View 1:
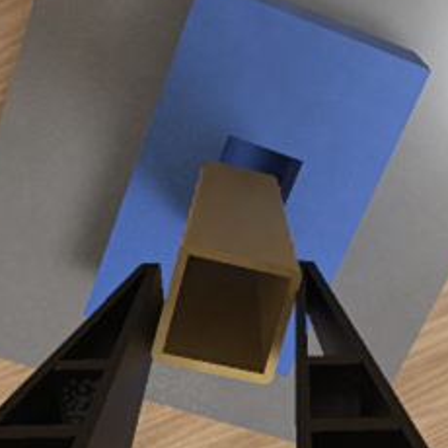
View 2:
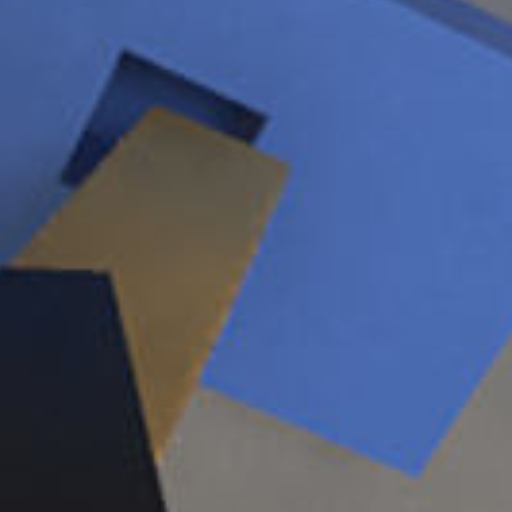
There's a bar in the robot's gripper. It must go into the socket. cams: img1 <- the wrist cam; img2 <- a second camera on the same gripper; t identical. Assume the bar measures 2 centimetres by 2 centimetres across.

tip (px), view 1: (231, 204)
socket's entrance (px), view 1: (252, 182)
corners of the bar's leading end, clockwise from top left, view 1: (203, 158), (278, 177), (258, 249), (184, 231)
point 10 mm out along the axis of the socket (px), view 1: (250, 198)
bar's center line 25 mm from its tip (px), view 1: (230, 233)
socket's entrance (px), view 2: (162, 149)
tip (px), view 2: (194, 199)
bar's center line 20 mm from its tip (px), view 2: (156, 259)
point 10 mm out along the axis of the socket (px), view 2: (157, 181)
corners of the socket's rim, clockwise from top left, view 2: (123, 48), (269, 116), (199, 245), (57, 181)
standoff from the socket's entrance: 3.1 mm
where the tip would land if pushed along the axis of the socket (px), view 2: (195, 190)
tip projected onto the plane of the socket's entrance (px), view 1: (232, 199)
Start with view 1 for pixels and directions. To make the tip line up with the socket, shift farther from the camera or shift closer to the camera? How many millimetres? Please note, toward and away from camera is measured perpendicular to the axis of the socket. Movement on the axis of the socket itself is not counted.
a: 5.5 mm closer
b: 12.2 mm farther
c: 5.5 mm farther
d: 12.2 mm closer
a
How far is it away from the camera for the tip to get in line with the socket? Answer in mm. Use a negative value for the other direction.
-5.5
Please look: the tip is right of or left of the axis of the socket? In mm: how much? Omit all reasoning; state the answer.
4.7 mm left
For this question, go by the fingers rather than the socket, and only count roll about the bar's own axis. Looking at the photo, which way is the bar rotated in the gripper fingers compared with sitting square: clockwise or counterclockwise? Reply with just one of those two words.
clockwise
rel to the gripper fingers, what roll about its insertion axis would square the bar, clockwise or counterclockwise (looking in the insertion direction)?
counterclockwise
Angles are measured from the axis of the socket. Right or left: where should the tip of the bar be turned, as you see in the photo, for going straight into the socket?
right
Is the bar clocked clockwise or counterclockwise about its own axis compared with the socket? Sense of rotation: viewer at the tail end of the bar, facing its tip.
counterclockwise
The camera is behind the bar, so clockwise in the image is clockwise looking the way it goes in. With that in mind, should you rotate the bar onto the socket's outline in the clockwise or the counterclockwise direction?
Rotate it in the clockwise direction.
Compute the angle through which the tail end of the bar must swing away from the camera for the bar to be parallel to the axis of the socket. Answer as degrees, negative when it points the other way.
11
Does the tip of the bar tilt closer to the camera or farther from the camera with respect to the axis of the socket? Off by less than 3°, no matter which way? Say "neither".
farther
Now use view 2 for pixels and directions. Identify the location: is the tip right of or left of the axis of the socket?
right
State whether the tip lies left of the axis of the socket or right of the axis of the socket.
right
